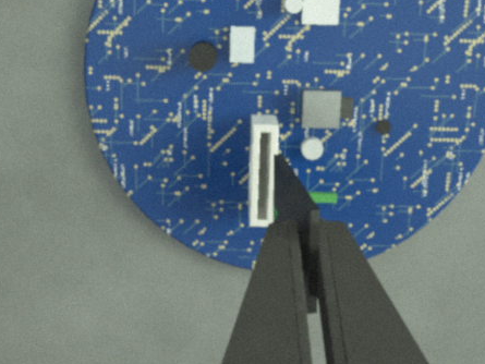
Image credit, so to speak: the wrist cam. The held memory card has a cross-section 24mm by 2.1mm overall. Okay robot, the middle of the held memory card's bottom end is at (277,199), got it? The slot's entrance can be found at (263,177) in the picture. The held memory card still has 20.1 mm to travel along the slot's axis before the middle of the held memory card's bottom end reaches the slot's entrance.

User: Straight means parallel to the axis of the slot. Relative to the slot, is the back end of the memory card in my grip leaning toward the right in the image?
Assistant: Yes
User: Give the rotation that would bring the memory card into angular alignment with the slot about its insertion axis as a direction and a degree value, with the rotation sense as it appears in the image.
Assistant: clockwise 3 deg
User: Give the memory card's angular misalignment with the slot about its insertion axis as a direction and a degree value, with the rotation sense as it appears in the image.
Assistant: anticlockwise 3 deg
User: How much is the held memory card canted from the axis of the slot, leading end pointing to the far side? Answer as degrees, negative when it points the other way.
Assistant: -8
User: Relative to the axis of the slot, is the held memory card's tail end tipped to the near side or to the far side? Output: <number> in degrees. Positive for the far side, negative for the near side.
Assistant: 8
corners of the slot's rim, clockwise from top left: (259,132), (271,132), (267,220), (256,220)
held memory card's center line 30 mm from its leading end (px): (311,259)
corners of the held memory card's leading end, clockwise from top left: (273,153), (281,153), (281,242), (272,243)
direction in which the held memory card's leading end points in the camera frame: [-0.17, -0.36, 0.92]
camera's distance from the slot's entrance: 19.6 cm
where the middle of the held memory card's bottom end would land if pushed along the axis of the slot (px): (272,176)
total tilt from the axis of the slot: 12 deg
